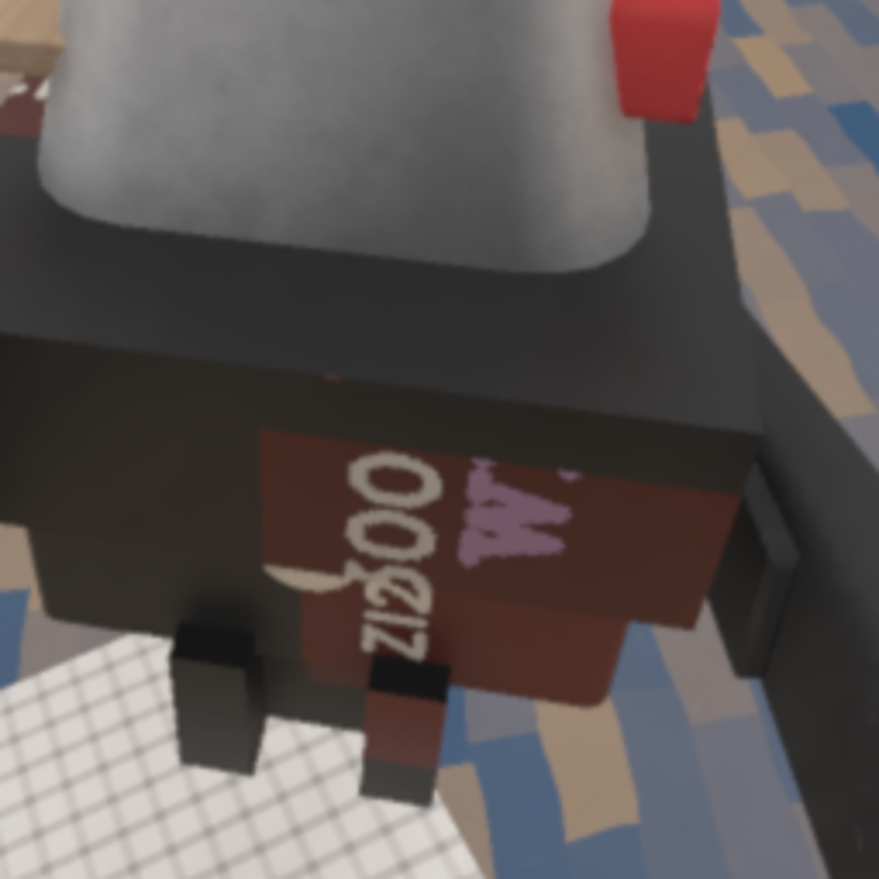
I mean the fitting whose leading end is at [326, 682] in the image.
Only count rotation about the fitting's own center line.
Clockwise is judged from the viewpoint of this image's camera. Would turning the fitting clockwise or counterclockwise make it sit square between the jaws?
Counterclockwise
